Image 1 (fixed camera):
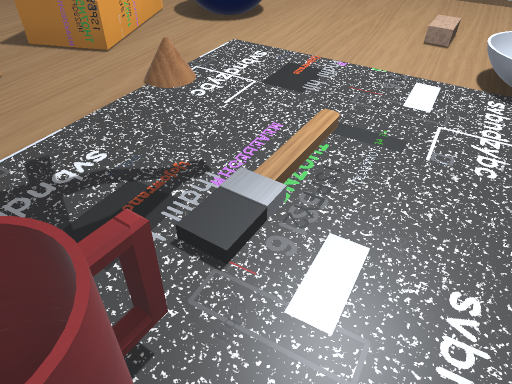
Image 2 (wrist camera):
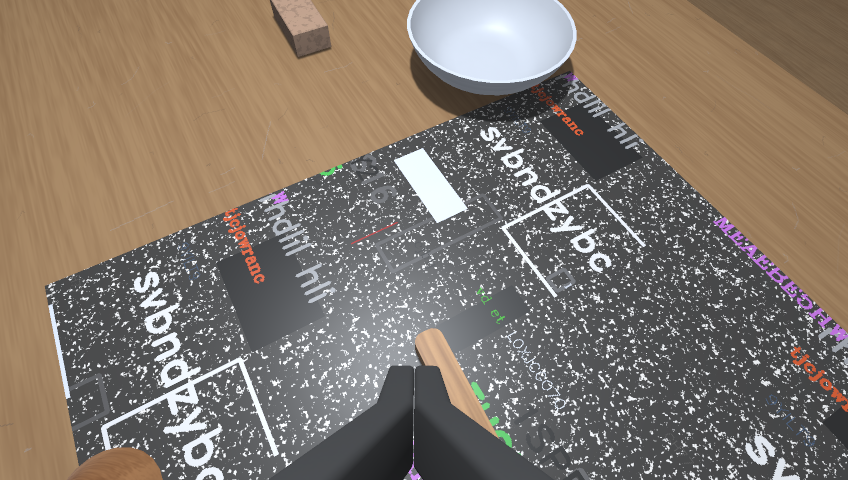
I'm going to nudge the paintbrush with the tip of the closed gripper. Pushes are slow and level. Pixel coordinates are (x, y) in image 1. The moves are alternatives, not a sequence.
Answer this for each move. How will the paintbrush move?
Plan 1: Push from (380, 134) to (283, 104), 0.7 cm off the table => It slides, and turns counterclockwise by about 30° (seen from above).
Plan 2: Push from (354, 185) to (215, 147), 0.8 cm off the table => It slides, and turns counterclockwise by about 50° (seen from above).
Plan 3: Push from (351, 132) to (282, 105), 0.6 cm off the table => It slides, and turns counterclockwise by about 30° (seen from above).
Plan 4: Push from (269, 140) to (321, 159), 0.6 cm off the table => It slides, and turns clockwise by about 25° (seen from above).
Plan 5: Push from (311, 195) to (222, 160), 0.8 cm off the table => It slides, and turns clockwise by about 40° (seen from above).
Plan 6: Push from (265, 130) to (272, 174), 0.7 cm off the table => It slides, and turns clockwise by about 10° (seen from above).
